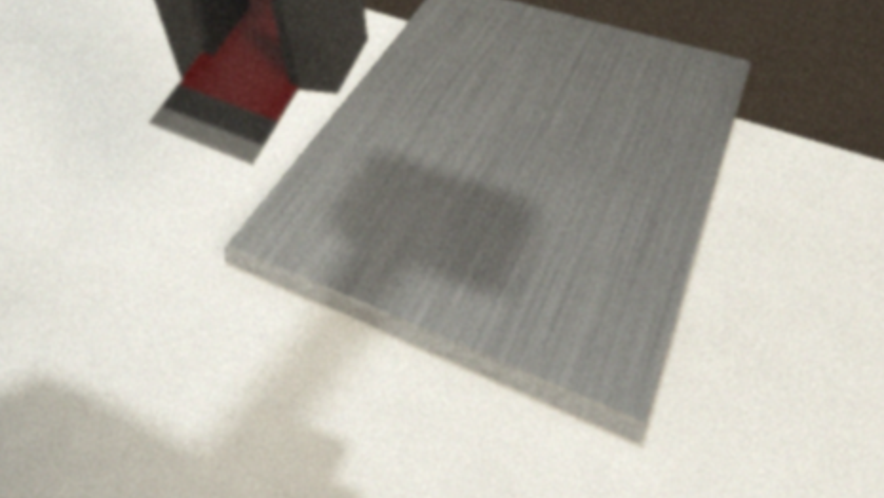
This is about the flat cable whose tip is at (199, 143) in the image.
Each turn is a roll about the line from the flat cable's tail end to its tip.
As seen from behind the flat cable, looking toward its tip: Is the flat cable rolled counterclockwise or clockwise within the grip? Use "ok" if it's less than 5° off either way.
counterclockwise
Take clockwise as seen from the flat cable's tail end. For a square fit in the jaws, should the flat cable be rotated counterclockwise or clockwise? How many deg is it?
clockwise, 18°
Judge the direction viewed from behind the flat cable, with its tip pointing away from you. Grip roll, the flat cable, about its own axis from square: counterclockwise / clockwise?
counterclockwise
